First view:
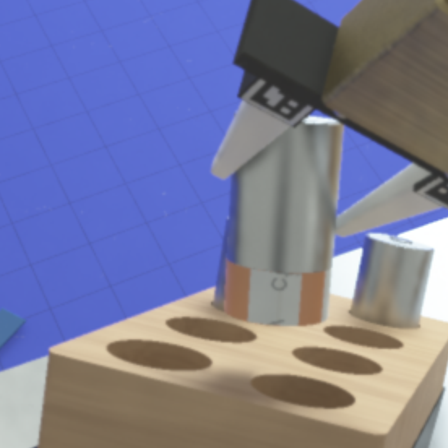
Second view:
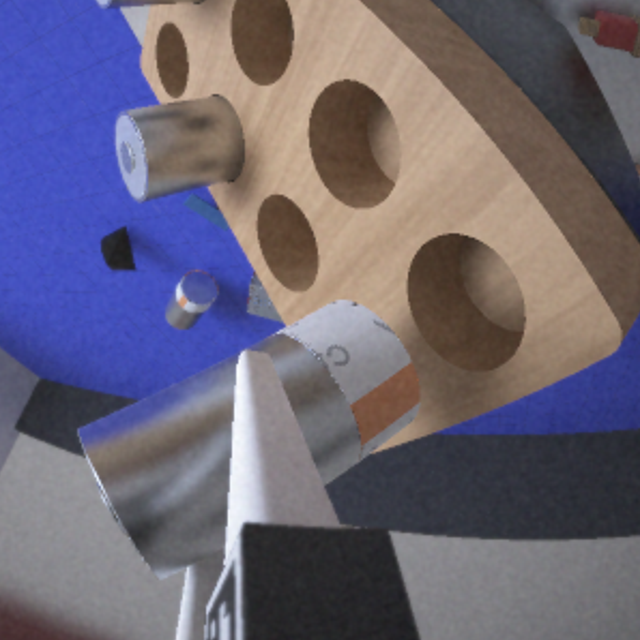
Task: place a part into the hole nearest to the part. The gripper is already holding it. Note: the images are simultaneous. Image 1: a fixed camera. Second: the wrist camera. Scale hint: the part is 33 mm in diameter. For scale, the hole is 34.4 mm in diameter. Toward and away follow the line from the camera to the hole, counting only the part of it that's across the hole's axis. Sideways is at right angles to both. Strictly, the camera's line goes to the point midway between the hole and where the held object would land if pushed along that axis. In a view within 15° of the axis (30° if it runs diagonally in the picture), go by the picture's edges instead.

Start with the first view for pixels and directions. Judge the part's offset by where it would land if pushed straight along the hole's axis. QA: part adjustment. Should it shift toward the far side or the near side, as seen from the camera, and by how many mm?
Near side, 3 mm

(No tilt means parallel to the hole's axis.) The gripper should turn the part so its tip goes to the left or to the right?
So the tip goes to the left.

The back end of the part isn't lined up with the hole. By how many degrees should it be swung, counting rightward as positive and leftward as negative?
+6°

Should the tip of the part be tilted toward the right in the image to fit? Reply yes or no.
no

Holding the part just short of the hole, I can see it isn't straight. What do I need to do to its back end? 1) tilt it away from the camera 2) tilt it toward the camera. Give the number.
1

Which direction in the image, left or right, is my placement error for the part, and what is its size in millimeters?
Left, 13 mm

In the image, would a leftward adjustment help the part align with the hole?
No
